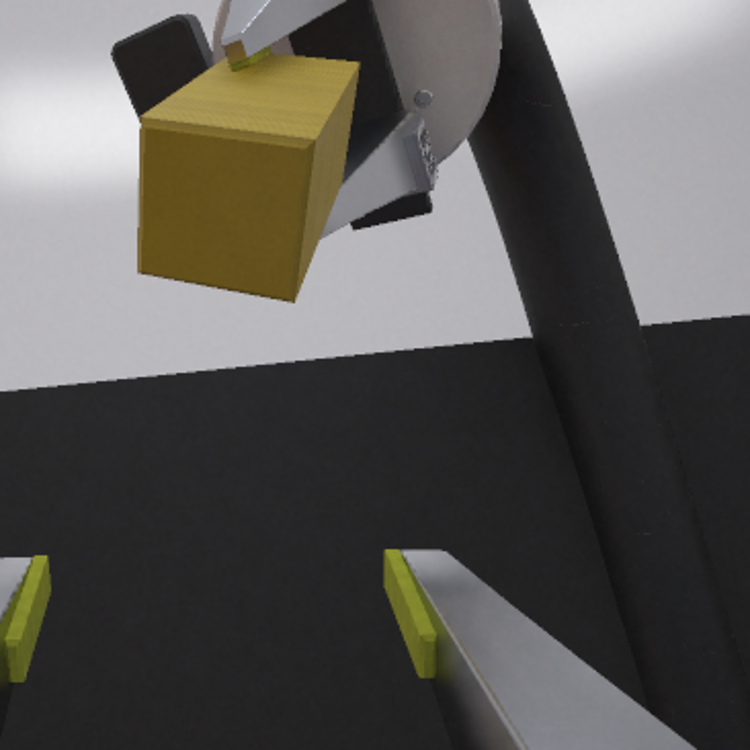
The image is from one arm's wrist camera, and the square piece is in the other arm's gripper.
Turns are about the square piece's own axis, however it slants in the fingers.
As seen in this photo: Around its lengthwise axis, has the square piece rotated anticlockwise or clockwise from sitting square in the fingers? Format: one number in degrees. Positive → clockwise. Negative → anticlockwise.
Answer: 25.3
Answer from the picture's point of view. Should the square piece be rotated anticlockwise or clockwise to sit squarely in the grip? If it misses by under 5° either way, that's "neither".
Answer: Anticlockwise
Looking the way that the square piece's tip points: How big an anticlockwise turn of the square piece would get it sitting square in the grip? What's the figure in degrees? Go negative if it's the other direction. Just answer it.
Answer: -25.3
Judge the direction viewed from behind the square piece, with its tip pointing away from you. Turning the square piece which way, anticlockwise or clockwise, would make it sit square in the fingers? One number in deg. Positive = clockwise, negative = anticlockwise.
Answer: 25.3
